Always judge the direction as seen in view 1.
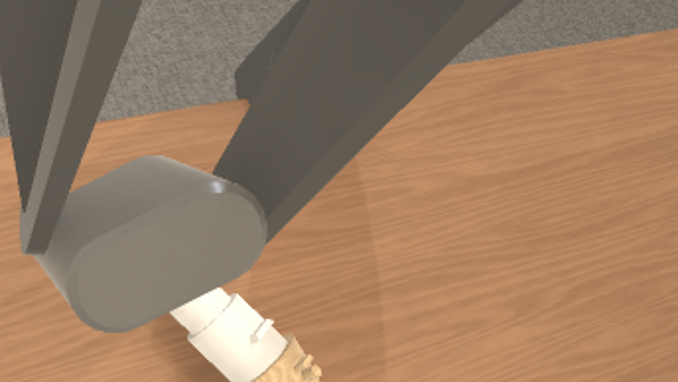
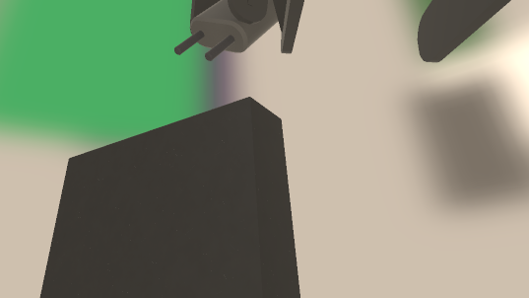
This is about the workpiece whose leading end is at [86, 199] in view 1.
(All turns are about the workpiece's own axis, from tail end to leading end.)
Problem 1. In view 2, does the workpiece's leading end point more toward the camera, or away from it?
Toward
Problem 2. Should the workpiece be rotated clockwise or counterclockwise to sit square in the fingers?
Clockwise
